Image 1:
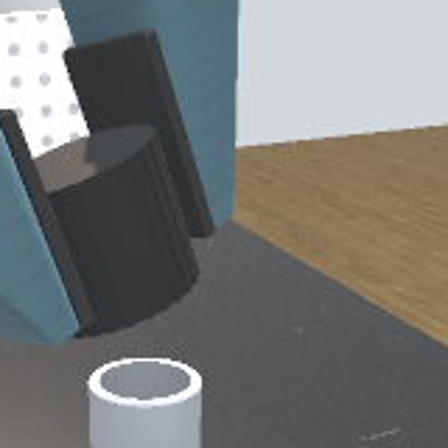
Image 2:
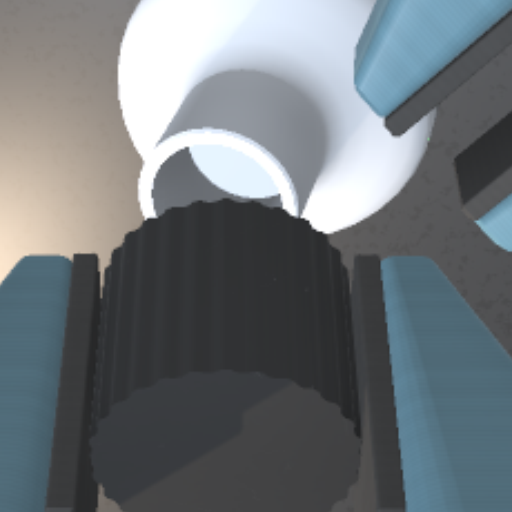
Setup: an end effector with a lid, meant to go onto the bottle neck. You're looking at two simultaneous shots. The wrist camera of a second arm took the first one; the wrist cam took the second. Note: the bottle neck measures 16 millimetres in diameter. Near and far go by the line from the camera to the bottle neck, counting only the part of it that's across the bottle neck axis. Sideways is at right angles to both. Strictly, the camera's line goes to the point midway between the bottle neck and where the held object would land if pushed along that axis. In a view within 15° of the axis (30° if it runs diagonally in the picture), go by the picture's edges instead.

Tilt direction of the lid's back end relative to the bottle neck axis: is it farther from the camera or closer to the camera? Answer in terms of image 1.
Closer
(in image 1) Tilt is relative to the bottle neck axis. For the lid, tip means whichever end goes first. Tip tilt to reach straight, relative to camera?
3° toward the camera.
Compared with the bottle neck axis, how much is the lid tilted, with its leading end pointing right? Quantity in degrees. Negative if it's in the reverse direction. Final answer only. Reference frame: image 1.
18
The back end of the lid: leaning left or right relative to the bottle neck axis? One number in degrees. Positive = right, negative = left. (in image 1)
-18
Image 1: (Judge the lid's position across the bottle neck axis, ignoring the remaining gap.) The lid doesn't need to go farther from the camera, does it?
Yes, it does.
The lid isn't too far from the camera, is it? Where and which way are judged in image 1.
No, it isn't.
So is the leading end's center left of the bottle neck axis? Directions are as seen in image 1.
Yes
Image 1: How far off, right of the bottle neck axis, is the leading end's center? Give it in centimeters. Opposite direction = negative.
-0.33
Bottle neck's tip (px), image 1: (144, 379)
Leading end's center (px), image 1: (120, 296)
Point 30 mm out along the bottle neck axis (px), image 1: (145, 163)
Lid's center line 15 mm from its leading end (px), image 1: (81, 190)
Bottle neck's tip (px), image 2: (216, 203)
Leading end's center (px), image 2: (226, 290)
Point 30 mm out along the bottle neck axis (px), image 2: (120, 390)
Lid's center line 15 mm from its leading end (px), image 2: (225, 422)
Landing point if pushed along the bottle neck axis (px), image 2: (261, 213)
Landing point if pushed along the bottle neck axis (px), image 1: (121, 389)
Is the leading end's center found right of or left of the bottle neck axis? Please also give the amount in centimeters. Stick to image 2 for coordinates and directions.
Right, 0.43 cm
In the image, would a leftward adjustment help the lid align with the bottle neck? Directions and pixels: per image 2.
Yes
